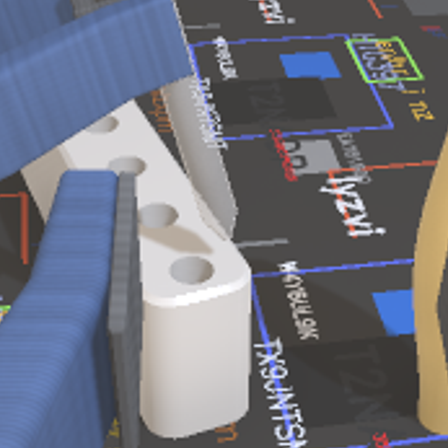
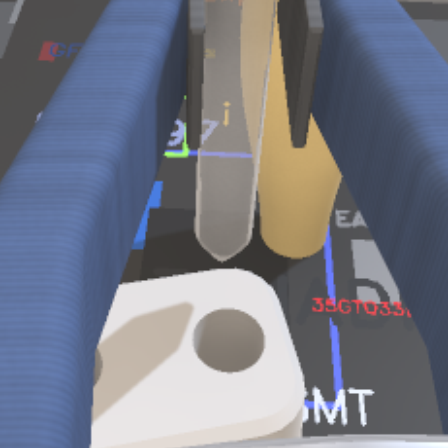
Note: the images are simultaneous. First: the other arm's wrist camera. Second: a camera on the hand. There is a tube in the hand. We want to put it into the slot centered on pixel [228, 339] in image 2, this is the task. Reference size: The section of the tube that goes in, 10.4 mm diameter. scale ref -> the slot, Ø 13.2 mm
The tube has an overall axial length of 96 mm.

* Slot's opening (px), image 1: [191, 270]
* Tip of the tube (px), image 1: [226, 238]
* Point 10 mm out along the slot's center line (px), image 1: [191, 243]
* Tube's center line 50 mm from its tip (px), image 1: [183, 97]
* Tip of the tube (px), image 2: [221, 254]
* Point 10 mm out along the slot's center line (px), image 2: [230, 300]
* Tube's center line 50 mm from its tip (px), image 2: [233, 90]
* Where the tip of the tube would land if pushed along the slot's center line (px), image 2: [220, 290]
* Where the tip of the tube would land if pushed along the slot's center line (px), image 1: [226, 263]
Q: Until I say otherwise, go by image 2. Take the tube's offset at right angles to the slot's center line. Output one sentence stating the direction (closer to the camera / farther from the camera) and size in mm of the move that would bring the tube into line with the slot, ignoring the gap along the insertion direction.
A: Move it 10.6 mm closer to the camera.
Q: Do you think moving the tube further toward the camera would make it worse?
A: No
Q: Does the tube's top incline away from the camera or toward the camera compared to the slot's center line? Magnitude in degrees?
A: Toward, 14°
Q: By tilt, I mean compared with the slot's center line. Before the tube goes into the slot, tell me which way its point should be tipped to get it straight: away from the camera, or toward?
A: Toward
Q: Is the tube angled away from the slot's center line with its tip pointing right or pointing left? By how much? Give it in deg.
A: Left, 1°
